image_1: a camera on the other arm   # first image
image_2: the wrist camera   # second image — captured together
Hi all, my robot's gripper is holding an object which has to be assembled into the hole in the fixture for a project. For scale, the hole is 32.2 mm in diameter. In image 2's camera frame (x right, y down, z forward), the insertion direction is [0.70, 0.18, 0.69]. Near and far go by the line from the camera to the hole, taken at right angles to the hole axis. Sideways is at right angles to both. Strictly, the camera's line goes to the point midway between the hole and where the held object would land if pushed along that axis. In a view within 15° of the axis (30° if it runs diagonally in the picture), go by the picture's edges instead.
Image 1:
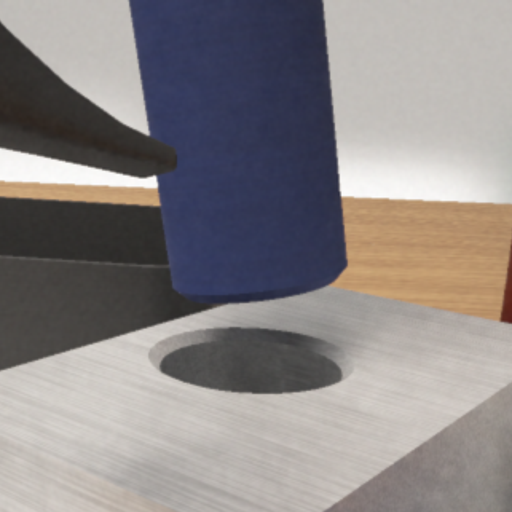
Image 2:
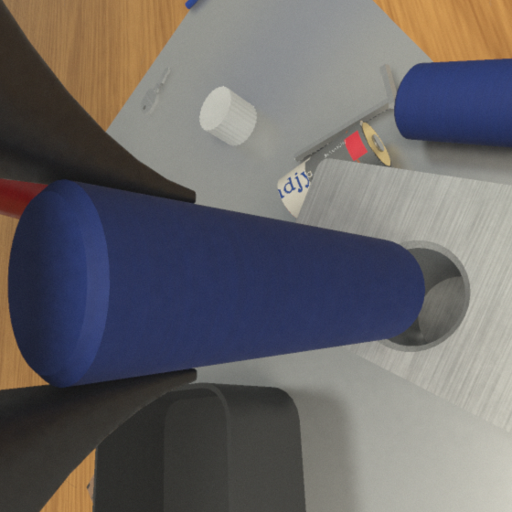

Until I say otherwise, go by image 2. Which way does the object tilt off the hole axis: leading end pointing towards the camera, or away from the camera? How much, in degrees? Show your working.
Leading end at (377, 289)
50 mm back along its center line: (275, 287)
If it were straight, that would be at (276, 249)
The difference has a component of 11.8 px towards the camera
At about 3.24 px/mm, that's 11.8 / 3.24 = 3.6 mm
Its rear end leans asin(3.6 / 50) = 4° that way, so its leading end points away from the camera
Answer: away, 4°

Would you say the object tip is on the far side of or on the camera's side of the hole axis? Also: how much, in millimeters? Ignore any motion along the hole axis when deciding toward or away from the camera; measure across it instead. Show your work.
Image 2: leading end at (377, 289), hole at (409, 295)
Image 1: leading end at (261, 285), hole at (251, 356)
Let g be the gap along the axis, d the offset away from image 2's camera, and s the offset downward in image 2
s ≈ 2.2 mm
In image 2 it looks 9.1 mm out along the axis: 0.43 g + 0.9 d - 0.01 s = 9.1
In image 1 it looks 12.7 mm out along the axis: 0.95 g + 0.25 d + 0.19 s = 12.7
Solving: g = 11.7 mm, d = 4.5 mm
Answer: far side, 4.5 mm
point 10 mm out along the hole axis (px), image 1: (254, 301)
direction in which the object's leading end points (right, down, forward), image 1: [0.13, 0.95, 0.29]
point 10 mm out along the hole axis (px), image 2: (395, 289)
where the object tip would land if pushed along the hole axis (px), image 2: (394, 296)
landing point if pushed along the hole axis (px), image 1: (257, 348)

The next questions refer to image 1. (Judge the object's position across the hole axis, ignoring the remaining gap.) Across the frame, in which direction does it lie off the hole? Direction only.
right

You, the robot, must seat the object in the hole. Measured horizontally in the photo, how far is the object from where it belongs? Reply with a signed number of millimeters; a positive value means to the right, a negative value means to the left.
+1.0 mm
